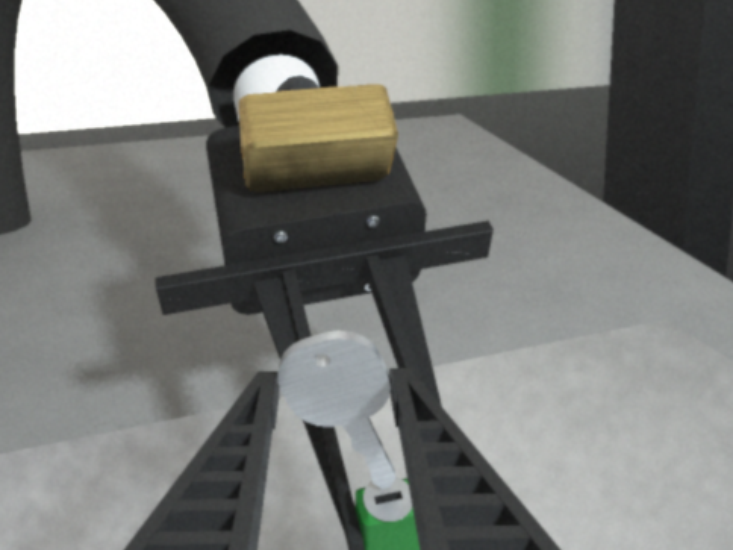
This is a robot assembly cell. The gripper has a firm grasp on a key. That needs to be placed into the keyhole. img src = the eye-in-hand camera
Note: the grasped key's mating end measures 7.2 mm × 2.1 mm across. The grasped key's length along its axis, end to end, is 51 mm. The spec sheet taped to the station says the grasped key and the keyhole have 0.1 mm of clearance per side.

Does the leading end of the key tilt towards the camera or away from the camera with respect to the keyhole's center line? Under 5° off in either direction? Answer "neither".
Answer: Towards

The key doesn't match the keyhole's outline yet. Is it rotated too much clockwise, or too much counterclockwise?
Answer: It's rotated too much clockwise.

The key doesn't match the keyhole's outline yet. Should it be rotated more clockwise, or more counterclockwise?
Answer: It should be rotated more counterclockwise.

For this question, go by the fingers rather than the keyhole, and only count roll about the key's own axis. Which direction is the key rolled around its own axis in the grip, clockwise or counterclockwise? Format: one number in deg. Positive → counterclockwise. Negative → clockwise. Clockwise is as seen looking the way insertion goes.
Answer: -2

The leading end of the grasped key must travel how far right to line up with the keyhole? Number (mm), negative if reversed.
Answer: 1

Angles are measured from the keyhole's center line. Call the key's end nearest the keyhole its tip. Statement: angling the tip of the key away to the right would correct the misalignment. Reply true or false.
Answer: false

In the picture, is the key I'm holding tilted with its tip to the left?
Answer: No

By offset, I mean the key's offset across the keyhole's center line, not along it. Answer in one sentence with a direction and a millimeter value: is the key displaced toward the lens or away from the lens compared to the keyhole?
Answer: It is displaced 2 mm away from the lens.
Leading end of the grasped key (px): x=386, y=485
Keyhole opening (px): x=388, y=497
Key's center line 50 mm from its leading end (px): x=315, y=342
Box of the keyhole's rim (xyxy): [373, 490, 403, 504]
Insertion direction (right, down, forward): [0.04, 0.81, 0.59]
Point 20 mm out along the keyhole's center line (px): x=389, y=452
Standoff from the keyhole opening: 3 mm
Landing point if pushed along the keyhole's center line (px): x=386, y=490
